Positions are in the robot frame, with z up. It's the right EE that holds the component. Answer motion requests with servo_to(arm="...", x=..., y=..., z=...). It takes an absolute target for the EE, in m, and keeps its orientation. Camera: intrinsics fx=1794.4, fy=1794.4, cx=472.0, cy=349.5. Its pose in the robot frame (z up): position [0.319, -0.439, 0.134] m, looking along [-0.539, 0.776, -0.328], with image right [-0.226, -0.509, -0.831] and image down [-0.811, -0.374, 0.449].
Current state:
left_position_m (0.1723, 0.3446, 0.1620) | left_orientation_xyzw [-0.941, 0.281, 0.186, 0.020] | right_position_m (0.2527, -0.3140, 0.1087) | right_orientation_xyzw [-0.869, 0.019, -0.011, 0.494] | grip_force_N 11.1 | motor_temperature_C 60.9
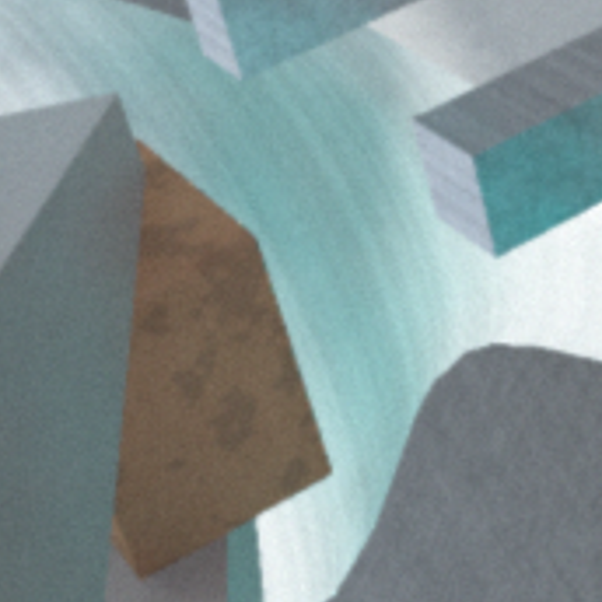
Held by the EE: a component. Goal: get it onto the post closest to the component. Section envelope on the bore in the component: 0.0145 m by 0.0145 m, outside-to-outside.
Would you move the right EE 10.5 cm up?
servo_to(arm="right", x=0.2527, y=-0.3140, z=0.2137)
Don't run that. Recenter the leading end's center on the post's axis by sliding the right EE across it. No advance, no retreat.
servo_to(arm="right", x=0.2521, y=-0.3123, z=0.1087)
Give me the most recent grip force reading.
11.1 N
